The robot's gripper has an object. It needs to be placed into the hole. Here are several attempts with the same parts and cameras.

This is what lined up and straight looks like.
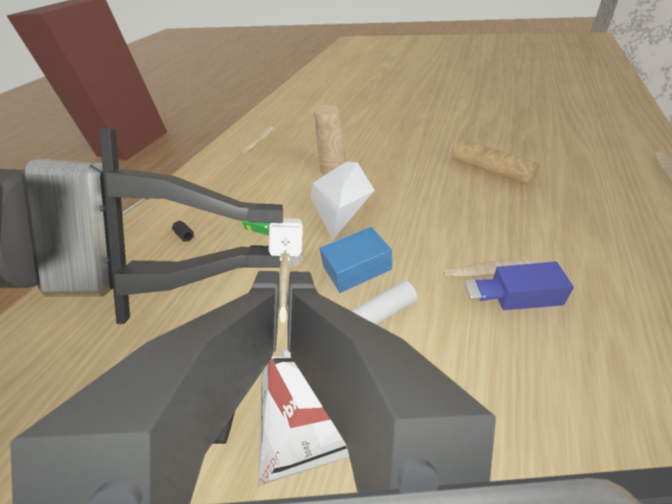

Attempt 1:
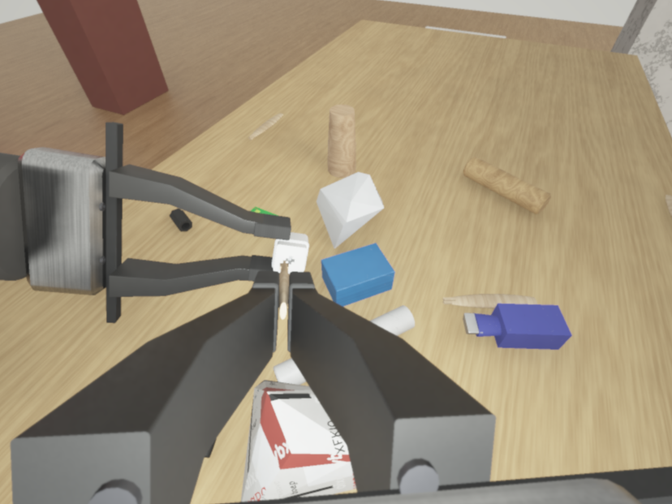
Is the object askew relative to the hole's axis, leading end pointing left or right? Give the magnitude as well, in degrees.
1° left

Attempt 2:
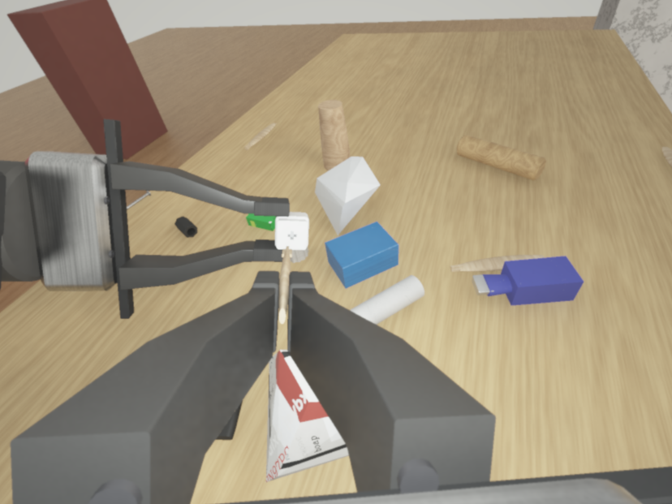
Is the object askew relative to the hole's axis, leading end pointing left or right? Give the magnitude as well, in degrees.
1° right

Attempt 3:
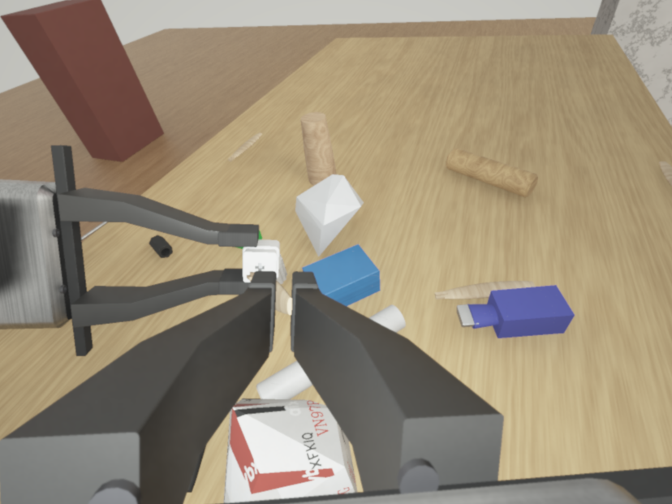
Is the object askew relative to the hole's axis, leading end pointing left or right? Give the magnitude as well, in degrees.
13° left

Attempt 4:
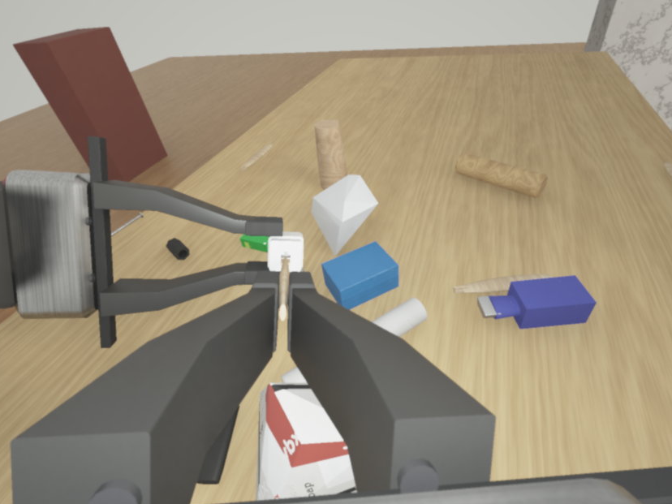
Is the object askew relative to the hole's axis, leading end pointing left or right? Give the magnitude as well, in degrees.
0°

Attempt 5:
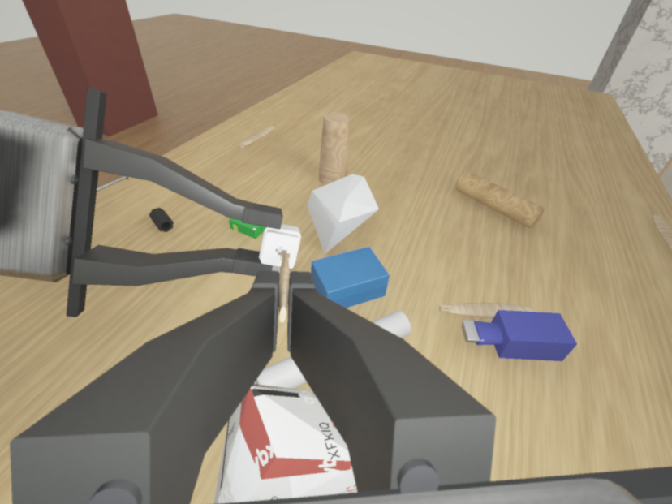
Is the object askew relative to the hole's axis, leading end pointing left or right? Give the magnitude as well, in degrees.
2° right

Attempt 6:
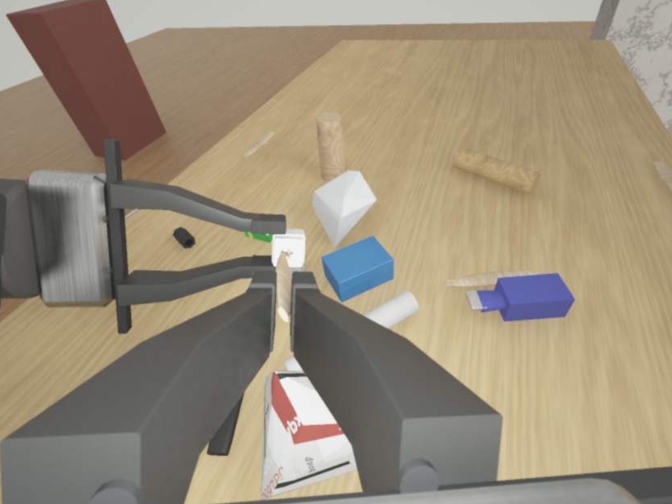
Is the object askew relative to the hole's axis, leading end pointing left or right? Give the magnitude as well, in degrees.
0°

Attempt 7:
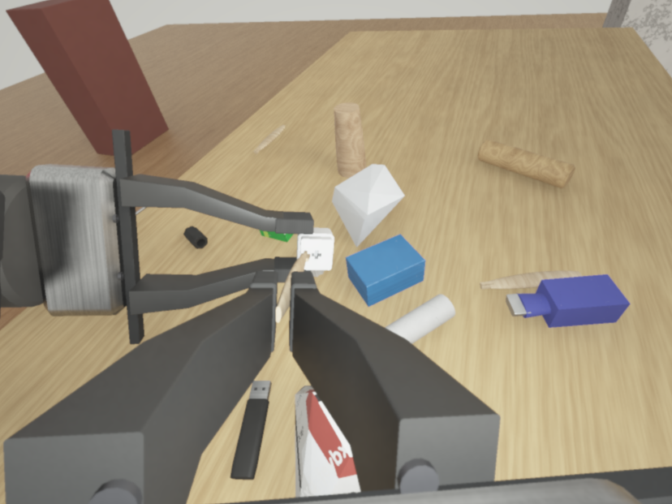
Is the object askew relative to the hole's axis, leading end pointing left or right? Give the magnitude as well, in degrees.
10° right
